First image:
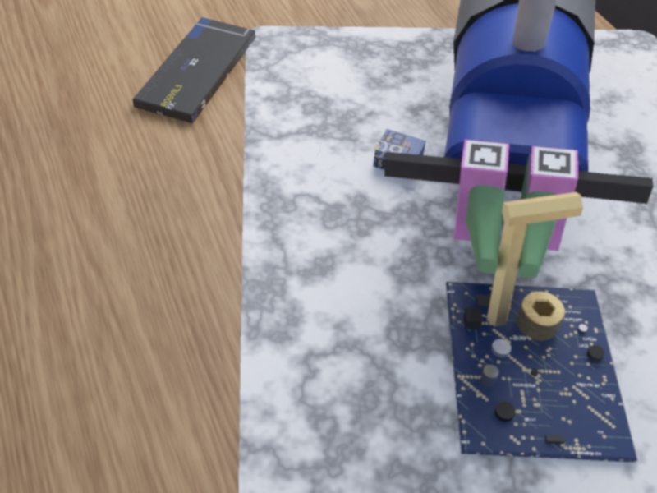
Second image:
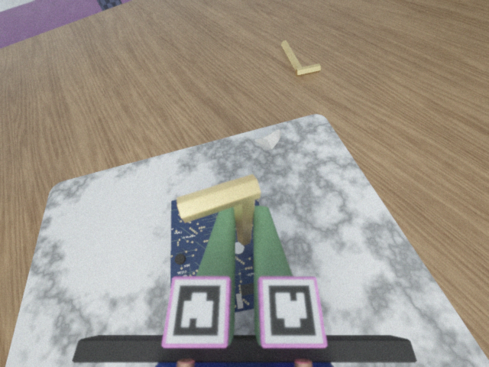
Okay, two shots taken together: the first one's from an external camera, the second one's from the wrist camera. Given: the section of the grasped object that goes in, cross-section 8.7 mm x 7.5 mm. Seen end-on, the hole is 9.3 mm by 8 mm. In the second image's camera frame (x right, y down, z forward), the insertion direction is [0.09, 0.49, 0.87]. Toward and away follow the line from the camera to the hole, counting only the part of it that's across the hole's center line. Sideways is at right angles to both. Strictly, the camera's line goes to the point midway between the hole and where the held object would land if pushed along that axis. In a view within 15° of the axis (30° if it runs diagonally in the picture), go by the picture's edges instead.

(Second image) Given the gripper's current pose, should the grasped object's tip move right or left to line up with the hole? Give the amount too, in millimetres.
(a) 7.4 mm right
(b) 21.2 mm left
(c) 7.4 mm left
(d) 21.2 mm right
b
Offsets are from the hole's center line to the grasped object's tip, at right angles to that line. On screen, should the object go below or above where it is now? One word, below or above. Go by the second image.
below
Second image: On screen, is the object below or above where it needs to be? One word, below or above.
above
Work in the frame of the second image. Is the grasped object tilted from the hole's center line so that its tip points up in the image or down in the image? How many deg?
1° down
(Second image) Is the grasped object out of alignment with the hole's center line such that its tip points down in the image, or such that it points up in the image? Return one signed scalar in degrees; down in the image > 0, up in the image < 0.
1
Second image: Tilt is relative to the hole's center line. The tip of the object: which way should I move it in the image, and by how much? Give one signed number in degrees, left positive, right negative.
-5°
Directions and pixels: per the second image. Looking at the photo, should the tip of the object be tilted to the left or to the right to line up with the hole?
To the right.
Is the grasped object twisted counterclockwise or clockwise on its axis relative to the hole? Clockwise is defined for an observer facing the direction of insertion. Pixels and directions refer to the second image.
Counterclockwise
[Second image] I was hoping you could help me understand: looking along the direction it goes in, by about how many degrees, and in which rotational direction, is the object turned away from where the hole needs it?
10° counterclockwise
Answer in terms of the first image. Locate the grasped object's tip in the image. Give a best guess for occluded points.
[497, 319]
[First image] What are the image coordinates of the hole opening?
[543, 307]
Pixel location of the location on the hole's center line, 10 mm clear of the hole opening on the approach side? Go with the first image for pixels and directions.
[549, 293]
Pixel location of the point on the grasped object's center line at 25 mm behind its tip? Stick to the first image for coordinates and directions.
[504, 280]
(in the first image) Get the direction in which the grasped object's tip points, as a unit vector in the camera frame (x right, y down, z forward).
[0.04, 0.67, 0.74]
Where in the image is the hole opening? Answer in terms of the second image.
[211, 275]
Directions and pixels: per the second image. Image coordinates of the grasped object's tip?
[244, 238]
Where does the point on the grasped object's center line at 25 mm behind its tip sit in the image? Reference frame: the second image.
[244, 225]
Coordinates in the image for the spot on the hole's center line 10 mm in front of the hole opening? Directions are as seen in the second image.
[207, 273]
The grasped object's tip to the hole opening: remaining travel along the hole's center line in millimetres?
10.2 mm
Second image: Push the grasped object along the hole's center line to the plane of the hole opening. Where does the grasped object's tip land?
[246, 243]
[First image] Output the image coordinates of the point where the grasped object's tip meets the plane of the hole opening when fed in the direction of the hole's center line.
[492, 333]
